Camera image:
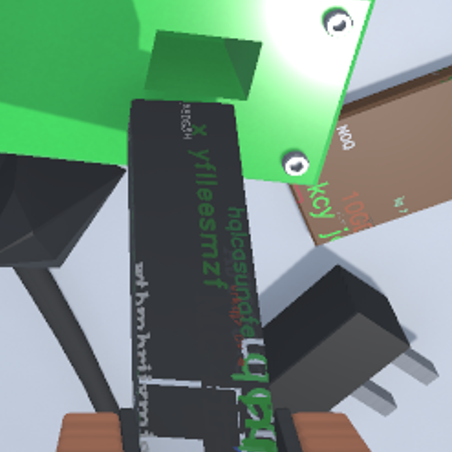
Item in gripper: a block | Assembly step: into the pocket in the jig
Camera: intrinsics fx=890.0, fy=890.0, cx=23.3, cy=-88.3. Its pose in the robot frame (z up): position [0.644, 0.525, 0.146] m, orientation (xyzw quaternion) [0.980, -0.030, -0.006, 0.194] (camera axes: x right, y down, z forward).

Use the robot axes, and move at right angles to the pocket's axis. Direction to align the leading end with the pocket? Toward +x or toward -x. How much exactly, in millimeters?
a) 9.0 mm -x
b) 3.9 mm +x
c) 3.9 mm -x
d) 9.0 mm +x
b

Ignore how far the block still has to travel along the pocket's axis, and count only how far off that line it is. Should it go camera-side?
Yes.

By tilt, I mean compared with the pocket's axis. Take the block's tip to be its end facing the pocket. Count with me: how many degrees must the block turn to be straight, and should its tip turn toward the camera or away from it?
19.2 degrees, away from the camera.

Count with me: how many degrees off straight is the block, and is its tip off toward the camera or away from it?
19.2 degrees, toward the camera.

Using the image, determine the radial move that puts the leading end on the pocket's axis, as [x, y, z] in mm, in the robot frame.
[3.9, 7.4, 0.0]

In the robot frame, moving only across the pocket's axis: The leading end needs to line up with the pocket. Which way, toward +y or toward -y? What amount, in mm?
+y, 7.4 mm

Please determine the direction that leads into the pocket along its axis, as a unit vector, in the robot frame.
[0.00, 0.00, -1.00]

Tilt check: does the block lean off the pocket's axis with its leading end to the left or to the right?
right

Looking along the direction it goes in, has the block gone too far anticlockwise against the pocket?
Yes

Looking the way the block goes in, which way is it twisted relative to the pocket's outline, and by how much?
Counterclockwise, 7.4°
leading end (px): (178, 115)
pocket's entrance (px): (202, 65)
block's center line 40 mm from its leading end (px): (198, 397)
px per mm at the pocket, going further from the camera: 5.6
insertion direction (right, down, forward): [0.00, -0.38, 0.92]
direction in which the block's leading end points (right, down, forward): [0.06, -0.69, 0.72]
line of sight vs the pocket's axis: 33.9 degrees
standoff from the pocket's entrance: 2.0 mm
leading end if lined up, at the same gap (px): (205, 73)
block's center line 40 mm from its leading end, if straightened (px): (236, 327)
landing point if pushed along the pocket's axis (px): (176, 108)
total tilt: 21.6 degrees
